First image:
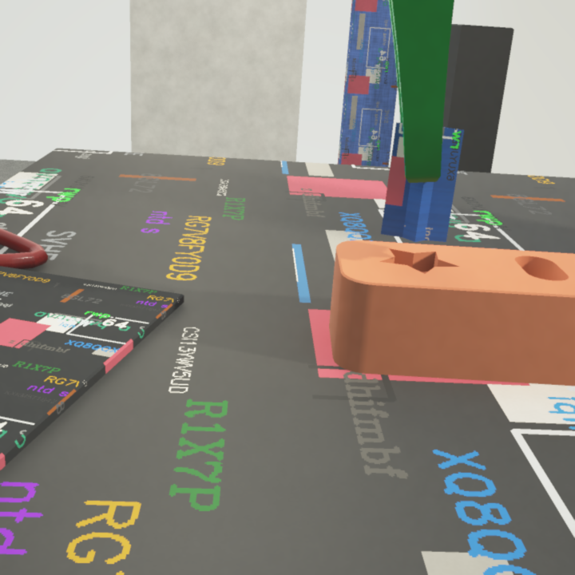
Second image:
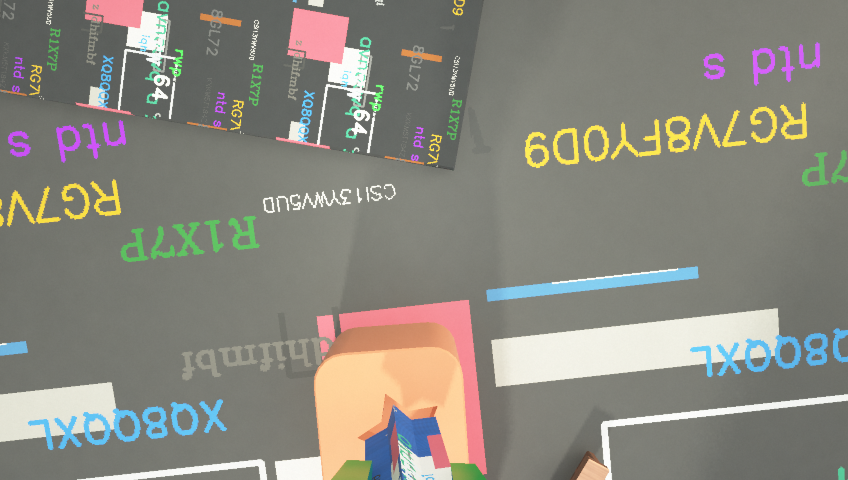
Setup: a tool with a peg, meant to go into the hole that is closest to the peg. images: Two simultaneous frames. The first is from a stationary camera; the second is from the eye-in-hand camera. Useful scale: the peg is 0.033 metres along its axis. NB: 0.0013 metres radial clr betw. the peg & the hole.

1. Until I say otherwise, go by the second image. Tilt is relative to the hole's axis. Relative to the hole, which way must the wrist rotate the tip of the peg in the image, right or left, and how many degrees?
Right, 7 degrees

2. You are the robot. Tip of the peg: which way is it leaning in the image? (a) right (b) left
b

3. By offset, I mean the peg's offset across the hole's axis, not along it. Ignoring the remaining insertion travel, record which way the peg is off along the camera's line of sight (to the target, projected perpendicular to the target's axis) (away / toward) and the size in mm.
Toward, 2.4 mm

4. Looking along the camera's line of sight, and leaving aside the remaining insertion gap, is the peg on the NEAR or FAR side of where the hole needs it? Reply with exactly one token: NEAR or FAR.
NEAR

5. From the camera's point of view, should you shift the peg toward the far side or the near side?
The far side

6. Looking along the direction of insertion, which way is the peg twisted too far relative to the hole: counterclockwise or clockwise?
clockwise

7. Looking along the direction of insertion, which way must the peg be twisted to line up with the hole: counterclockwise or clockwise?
counterclockwise

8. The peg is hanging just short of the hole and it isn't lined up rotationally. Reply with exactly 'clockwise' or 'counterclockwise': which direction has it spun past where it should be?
clockwise
